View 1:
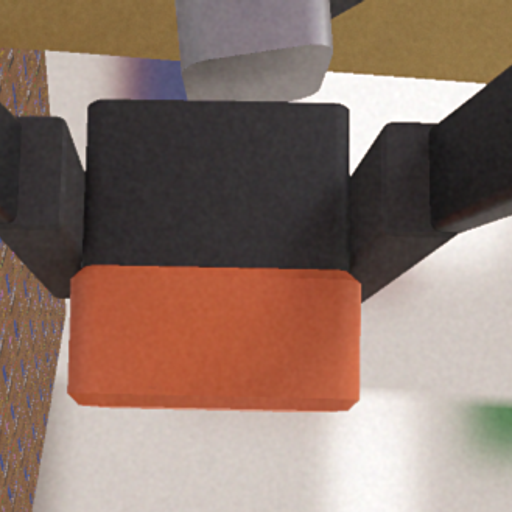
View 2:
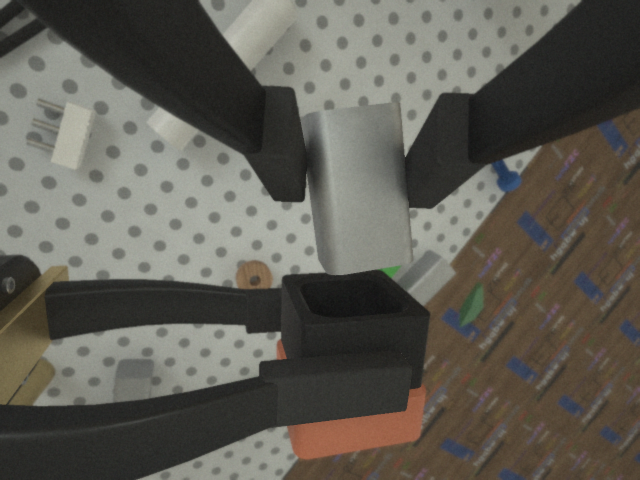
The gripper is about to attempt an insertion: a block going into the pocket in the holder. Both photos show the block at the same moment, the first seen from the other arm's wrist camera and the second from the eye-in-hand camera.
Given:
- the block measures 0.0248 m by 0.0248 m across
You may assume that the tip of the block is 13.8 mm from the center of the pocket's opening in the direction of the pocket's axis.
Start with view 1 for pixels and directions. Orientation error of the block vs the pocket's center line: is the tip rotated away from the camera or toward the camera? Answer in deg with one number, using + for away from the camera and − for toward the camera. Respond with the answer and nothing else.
9
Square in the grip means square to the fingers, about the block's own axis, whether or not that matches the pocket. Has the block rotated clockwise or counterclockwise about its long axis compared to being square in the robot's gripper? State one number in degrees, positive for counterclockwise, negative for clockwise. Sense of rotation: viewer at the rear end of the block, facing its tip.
11
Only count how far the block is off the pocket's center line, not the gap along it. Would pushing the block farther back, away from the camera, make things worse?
Yes
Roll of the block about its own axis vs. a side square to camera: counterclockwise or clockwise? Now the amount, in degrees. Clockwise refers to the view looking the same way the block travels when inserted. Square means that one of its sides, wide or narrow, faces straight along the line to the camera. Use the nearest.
Counterclockwise, 3 deg
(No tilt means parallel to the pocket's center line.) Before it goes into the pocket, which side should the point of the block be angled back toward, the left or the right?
It should be angled back toward the left.
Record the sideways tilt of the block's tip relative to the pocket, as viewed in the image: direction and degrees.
Right, 6°
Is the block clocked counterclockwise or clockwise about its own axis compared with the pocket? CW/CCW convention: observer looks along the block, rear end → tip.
Clockwise
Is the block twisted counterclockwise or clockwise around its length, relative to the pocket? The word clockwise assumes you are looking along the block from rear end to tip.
Clockwise
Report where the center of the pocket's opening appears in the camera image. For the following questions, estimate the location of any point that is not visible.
(212, 155)
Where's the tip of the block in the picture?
(255, 82)
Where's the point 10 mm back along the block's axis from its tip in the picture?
(250, 23)
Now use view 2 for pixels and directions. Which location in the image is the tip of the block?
(362, 259)
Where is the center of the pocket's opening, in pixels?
(349, 292)
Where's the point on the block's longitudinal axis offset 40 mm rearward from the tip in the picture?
(347, 120)
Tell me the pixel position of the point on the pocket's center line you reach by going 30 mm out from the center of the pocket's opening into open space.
(355, 200)
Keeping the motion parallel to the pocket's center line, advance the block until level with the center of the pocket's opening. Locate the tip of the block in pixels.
(359, 301)
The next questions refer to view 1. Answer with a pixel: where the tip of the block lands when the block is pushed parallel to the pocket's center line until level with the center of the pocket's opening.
(254, 158)
